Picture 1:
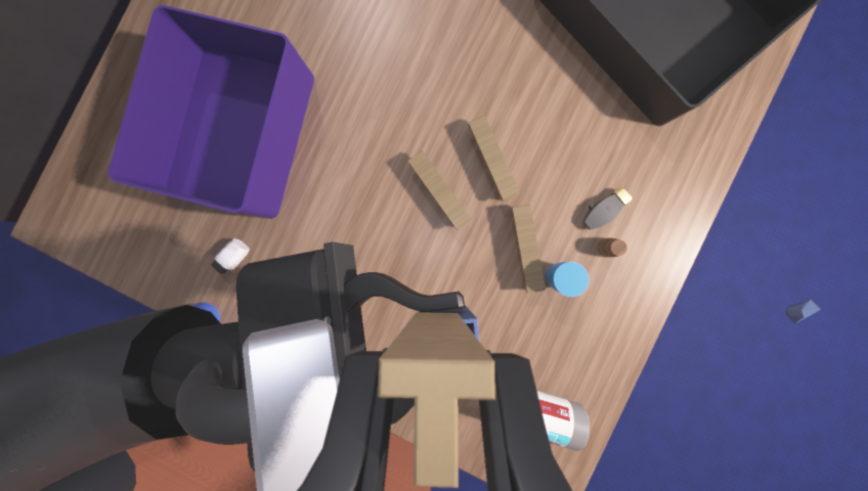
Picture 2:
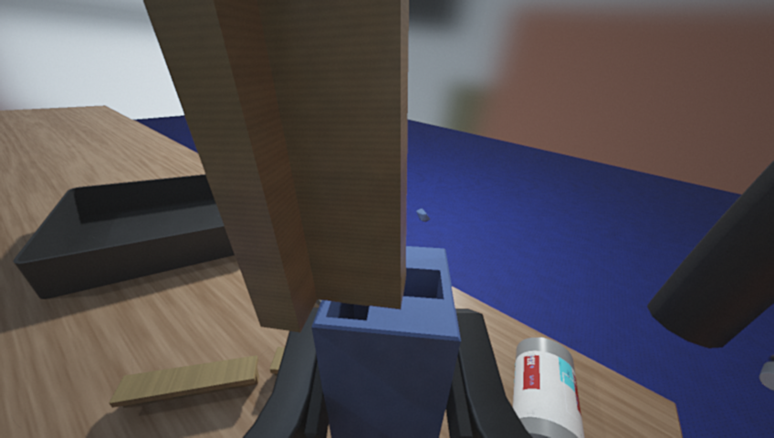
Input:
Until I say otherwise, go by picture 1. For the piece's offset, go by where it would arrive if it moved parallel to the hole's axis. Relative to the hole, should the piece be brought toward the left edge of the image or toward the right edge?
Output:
It should be brought toward the right edge.
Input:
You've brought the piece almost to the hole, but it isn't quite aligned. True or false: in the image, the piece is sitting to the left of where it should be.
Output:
True
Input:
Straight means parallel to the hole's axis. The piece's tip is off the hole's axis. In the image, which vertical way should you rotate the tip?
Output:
Up
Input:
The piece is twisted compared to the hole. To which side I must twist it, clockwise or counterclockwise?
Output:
Counterclockwise
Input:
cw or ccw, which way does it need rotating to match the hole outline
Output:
ccw
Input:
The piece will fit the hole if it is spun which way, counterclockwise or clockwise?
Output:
counterclockwise
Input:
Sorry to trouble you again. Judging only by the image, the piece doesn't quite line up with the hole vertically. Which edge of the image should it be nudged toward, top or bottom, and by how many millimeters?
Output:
Bottom, 6 mm
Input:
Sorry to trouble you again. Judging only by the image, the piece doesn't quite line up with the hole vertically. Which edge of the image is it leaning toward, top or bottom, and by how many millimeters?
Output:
Top, 6 mm
